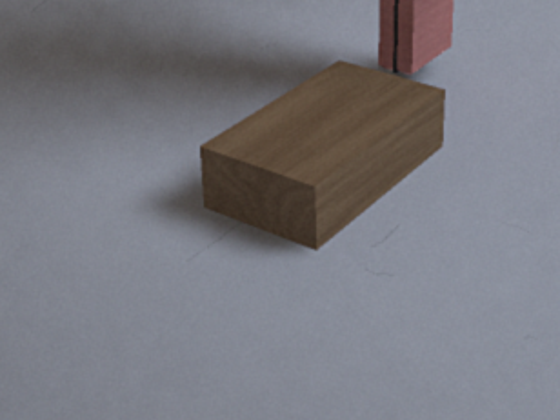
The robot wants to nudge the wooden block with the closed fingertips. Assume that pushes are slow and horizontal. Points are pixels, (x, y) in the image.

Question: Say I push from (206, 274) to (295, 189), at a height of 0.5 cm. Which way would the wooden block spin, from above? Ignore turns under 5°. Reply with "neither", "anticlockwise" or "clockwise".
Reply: neither
